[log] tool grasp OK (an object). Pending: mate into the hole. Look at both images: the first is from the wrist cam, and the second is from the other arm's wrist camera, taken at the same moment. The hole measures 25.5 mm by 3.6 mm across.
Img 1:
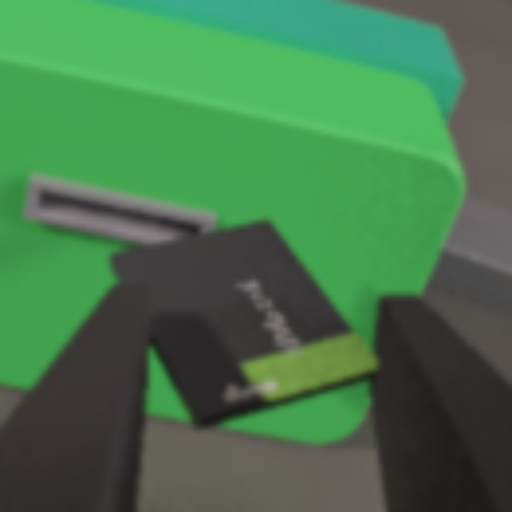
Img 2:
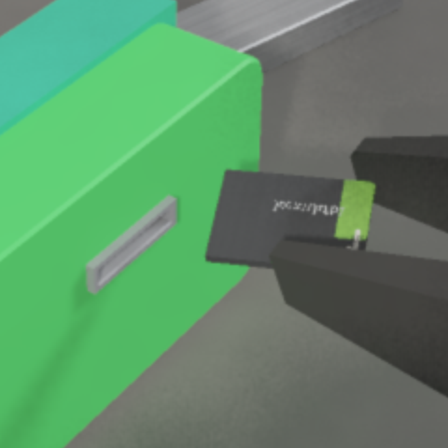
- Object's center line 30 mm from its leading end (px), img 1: [284, 387]
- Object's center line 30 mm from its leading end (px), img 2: [358, 228]
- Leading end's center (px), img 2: [215, 214]
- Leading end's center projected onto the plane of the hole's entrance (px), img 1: [193, 188]
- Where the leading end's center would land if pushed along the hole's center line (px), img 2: [163, 191]
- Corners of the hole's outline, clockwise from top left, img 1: [39, 192], [202, 227], [197, 245], [35, 211]
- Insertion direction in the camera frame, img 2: [-0.81, -0.39, 0.44]
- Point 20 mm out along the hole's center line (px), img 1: [105, 301]
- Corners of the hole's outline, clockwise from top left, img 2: [99, 270], [171, 208], [172, 221], [99, 283]
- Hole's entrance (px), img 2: [136, 245]
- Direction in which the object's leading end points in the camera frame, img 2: [-0.98, -0.10, 0.18]
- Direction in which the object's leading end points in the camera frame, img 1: [-0.41, -0.55, 0.73]
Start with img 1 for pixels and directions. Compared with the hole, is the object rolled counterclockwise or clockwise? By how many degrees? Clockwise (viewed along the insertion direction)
Counterclockwise, 11.9°
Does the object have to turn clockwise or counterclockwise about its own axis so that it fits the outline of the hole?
Clockwise
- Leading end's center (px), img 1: [189, 240]
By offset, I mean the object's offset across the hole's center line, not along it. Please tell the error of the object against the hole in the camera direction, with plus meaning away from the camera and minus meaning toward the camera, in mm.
-7.2 mm
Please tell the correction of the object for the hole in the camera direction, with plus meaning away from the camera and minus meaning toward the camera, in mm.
+7.2 mm
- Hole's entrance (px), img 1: [118, 219]
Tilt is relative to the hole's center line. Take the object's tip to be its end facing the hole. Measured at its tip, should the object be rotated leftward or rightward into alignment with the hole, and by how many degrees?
Rightward, 24.3°
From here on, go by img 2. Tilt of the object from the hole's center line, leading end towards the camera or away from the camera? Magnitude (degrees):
Towards, 16.0°
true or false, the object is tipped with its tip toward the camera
true
